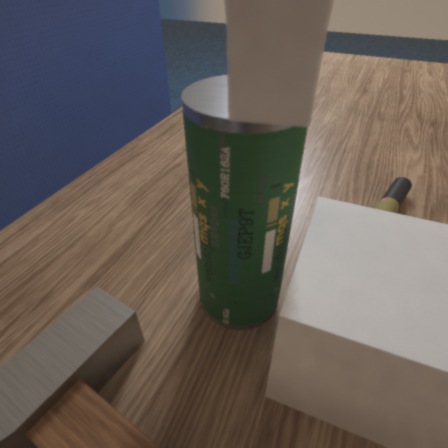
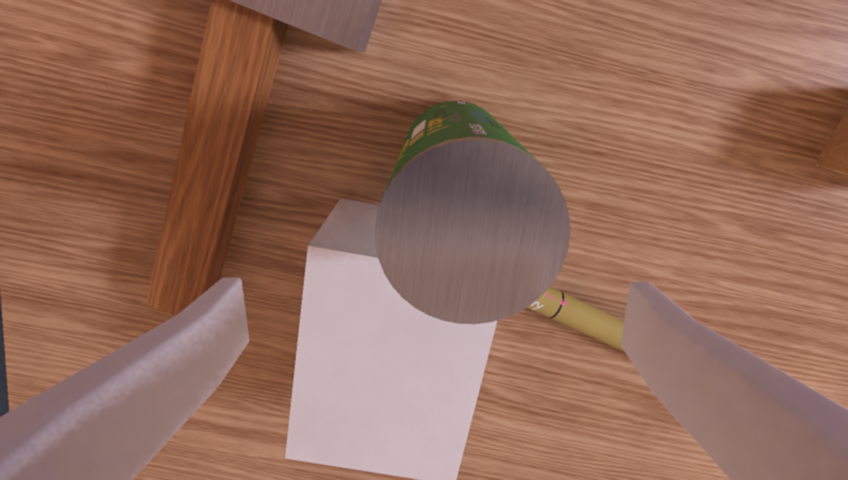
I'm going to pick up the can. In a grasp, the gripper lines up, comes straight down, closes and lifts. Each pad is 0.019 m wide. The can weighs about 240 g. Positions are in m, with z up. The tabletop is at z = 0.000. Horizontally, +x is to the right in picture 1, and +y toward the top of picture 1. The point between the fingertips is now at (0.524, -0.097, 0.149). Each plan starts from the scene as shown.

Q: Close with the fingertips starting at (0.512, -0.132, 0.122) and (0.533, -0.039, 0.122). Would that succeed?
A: Yes

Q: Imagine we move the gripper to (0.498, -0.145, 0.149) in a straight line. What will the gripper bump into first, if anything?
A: Nothing

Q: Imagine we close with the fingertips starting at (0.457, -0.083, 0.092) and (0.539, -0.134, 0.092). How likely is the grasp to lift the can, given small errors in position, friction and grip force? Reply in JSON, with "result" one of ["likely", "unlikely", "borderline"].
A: {"result": "unlikely"}
